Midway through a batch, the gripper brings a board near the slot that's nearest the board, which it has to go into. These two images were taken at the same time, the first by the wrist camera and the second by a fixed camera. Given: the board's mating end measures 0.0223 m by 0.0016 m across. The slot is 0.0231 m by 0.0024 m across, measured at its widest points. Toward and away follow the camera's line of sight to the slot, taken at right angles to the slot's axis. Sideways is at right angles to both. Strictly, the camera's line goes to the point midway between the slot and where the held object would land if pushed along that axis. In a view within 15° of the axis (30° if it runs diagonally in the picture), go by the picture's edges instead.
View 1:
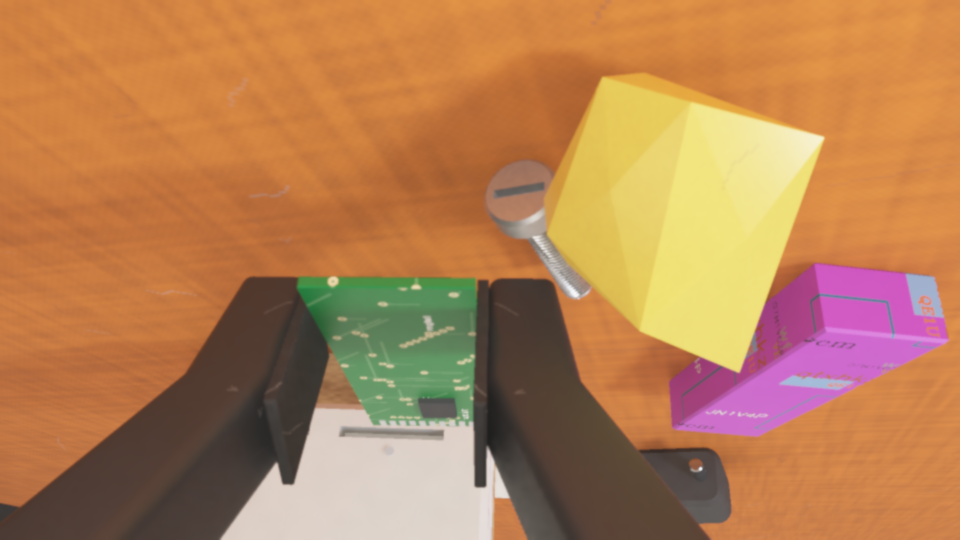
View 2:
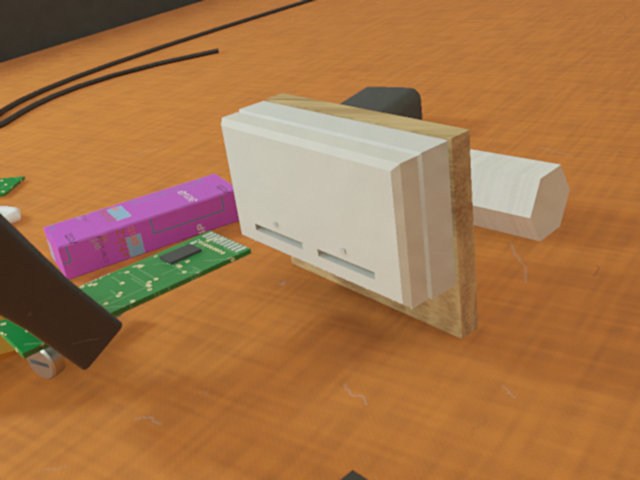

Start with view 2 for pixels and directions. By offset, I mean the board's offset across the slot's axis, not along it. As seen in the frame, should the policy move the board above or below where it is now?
Below
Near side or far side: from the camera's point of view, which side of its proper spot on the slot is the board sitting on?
Far side
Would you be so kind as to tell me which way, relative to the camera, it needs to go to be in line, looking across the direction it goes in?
Toward the camera
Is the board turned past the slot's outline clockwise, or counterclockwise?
counterclockwise
